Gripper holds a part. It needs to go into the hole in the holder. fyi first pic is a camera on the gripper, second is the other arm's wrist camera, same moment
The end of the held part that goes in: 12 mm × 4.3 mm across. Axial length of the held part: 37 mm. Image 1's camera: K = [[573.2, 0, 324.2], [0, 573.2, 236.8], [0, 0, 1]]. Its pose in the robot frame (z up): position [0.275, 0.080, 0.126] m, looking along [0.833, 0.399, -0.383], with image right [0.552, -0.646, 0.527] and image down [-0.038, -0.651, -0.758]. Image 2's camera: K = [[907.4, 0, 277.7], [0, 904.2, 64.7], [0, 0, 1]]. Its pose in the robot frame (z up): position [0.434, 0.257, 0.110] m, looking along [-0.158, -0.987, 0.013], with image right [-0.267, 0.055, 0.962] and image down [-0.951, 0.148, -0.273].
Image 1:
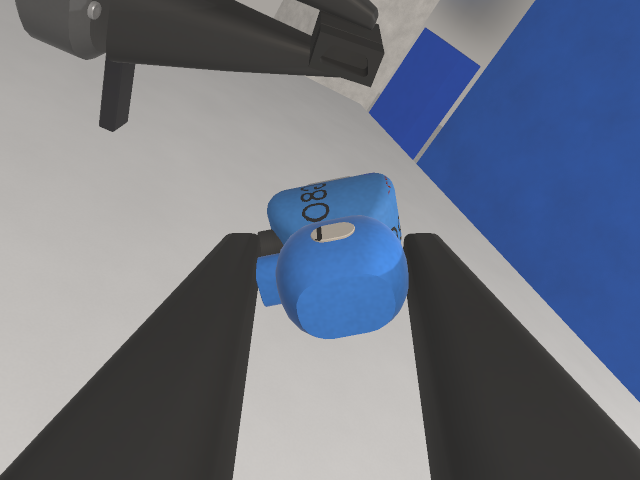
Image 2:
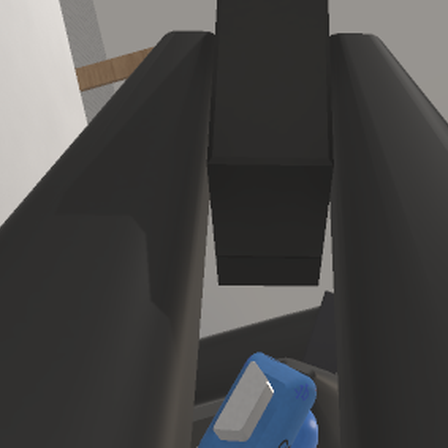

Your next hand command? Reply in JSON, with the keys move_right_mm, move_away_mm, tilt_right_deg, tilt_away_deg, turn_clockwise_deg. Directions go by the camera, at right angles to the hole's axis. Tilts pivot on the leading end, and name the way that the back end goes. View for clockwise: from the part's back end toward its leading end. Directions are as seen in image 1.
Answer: {"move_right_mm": 4.0, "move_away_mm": -2.3, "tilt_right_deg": -3, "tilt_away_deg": 9, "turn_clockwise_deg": 29}
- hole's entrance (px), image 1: [346, 60]
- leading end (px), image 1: [330, 190]
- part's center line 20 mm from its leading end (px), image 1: [337, 243]
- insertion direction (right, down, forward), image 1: [0.01, -0.61, 0.79]
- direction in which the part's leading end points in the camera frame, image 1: [-0.04, -0.48, 0.88]
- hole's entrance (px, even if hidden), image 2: [269, 206]
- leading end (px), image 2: [243, 399]
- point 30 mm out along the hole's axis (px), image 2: [267, 313]
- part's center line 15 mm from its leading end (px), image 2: [259, 426]
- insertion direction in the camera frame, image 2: [0.01, -0.59, -0.80]
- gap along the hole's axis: 58.3 mm
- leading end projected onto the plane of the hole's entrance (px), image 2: [234, 231]
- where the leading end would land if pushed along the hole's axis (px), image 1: [331, 69]
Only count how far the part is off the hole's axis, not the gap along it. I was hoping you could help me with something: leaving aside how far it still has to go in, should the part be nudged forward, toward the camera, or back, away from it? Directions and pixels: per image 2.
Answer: back
